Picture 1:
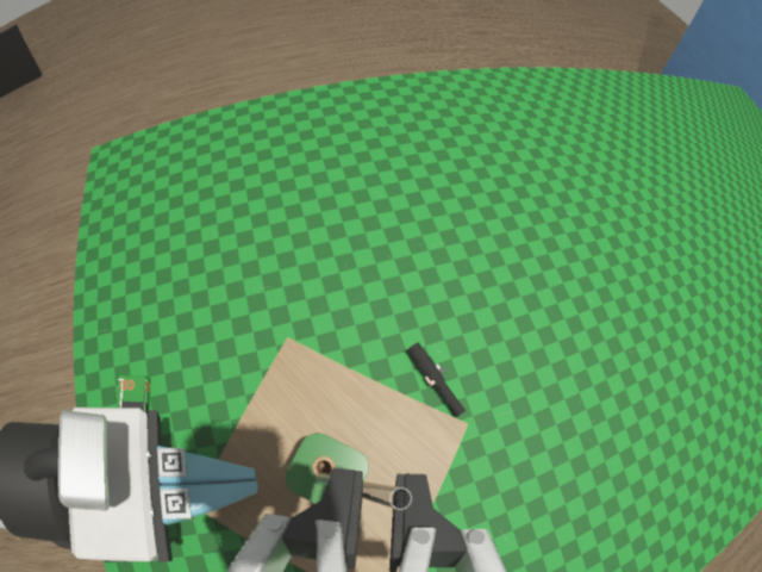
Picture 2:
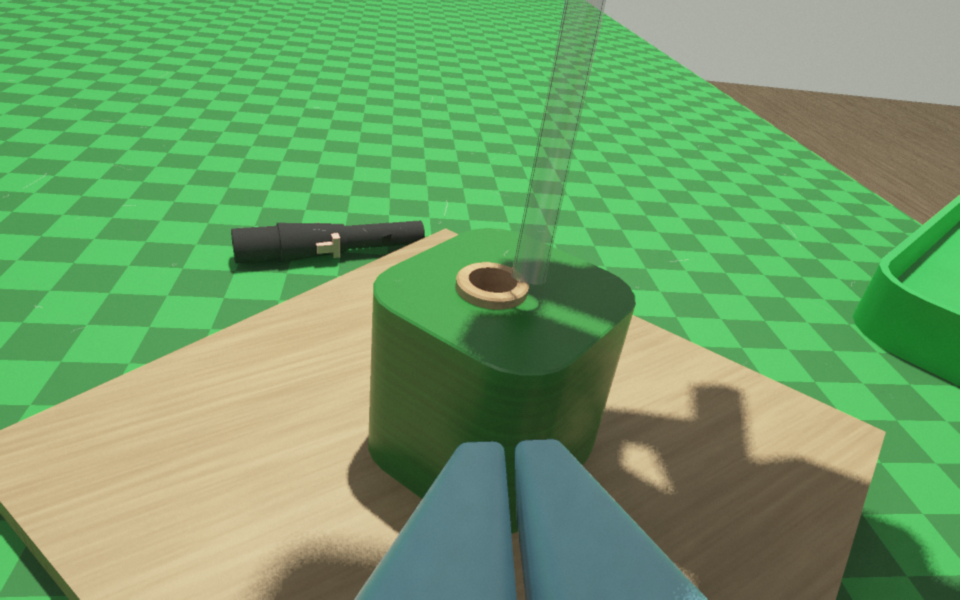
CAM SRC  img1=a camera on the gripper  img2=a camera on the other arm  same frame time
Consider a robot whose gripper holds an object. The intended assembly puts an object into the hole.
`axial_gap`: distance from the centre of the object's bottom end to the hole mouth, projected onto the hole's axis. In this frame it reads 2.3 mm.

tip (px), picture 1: (321, 478)
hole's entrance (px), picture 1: (323, 467)
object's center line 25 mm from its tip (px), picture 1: (329, 480)
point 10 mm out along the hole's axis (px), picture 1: (322, 467)
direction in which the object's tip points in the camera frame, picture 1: [-0.28, 0.40, 0.87]
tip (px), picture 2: (528, 278)
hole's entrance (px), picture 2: (492, 279)
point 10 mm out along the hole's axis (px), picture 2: (500, 231)
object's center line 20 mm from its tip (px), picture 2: (551, 167)
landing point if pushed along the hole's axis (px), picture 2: (526, 289)
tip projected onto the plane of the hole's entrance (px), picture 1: (322, 478)
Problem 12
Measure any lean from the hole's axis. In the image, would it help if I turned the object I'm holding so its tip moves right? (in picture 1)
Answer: Yes
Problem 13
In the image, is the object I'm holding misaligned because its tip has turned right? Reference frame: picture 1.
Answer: No
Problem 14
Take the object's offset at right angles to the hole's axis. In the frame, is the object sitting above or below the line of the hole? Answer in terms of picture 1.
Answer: Below
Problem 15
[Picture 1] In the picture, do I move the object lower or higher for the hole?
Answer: Move it higher in the picture.
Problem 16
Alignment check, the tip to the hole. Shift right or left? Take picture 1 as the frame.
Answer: right
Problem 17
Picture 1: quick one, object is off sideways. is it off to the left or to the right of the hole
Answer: to the left
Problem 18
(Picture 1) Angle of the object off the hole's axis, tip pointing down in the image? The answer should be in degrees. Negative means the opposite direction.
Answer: -1
